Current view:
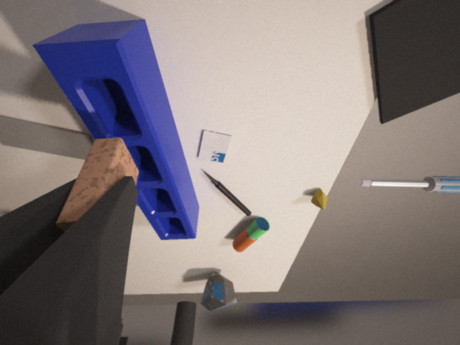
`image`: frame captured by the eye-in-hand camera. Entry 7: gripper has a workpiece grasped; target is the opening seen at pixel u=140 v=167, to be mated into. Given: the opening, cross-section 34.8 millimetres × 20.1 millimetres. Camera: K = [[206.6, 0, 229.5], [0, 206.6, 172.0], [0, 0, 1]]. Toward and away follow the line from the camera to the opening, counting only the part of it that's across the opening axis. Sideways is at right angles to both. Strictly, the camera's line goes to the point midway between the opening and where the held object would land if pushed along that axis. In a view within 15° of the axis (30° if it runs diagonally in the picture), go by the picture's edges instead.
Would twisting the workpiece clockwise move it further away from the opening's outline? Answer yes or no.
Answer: Yes
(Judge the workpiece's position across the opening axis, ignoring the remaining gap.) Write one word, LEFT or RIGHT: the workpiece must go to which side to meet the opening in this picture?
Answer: RIGHT
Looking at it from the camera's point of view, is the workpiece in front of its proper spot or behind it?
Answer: front
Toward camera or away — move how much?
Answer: 18.2 mm away from the camera.
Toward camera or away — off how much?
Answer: 18.2 mm toward the camera.
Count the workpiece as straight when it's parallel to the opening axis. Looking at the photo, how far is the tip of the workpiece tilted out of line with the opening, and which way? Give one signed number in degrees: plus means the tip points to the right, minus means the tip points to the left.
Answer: -7°
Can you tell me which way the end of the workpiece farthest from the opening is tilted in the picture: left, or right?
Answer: Right
